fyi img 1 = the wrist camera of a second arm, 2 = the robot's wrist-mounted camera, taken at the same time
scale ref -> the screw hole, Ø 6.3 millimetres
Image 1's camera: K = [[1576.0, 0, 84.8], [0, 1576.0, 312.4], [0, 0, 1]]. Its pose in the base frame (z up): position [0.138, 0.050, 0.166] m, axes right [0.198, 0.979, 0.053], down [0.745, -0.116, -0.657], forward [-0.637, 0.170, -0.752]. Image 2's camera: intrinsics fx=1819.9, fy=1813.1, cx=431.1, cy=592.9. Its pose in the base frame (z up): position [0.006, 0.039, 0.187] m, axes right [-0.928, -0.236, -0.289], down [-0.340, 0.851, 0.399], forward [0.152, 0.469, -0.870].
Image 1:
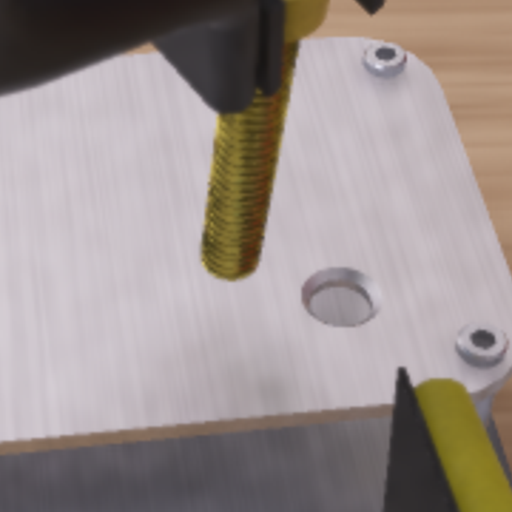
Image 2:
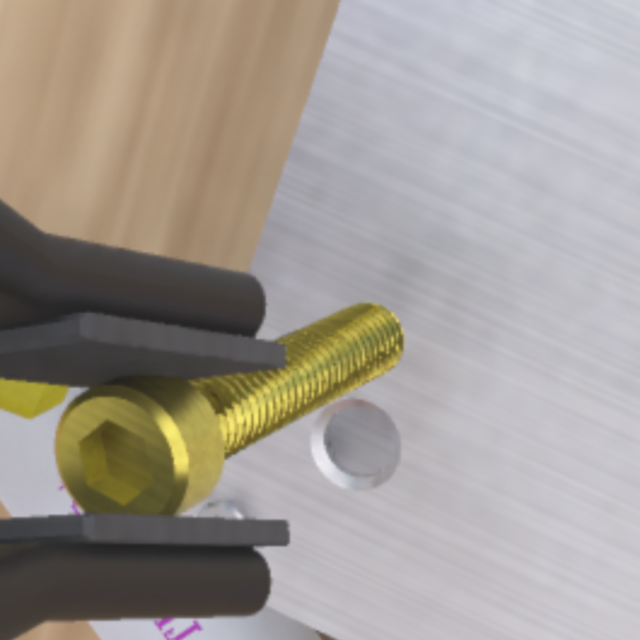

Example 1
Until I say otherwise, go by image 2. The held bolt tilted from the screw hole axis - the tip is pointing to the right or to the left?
Right

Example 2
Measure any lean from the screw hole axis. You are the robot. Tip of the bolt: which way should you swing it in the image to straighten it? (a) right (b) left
b

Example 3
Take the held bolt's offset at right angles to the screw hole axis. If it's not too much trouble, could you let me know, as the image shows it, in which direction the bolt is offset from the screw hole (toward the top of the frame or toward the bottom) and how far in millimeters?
Toward the top of the frame, 11 mm

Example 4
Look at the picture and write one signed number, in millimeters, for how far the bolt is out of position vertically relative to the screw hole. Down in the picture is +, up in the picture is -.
-11 mm

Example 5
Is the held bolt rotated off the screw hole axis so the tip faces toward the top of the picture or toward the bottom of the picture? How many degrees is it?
0.0°

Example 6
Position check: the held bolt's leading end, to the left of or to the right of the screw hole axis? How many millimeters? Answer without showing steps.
Right, 4 mm

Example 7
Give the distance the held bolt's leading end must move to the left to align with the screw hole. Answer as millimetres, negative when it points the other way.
+4

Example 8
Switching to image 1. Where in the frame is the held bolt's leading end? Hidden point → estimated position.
(229, 258)

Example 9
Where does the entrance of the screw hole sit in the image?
(341, 296)

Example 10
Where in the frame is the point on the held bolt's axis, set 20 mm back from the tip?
(251, 118)

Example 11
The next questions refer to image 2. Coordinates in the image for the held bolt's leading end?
(371, 338)

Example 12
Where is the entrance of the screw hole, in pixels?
(355, 445)

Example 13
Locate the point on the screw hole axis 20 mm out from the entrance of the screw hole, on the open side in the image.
(276, 512)

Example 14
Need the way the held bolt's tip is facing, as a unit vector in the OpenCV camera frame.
[0.37, -0.32, 0.88]

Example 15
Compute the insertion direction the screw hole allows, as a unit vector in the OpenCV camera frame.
[0.26, -0.33, 0.91]

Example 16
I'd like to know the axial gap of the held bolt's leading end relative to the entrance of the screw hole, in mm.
8 mm

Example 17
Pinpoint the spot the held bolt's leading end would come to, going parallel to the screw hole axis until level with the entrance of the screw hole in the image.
(399, 319)

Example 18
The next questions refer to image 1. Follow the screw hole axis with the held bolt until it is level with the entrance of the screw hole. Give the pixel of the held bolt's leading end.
(226, 310)

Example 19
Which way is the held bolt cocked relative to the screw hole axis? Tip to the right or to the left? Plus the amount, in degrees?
Left, 3.7°

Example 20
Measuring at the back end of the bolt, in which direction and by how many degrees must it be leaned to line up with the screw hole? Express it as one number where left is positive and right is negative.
+3.7°

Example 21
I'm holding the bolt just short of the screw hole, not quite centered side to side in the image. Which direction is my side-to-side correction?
Rightward.

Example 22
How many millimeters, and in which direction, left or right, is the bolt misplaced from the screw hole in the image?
11 mm, left
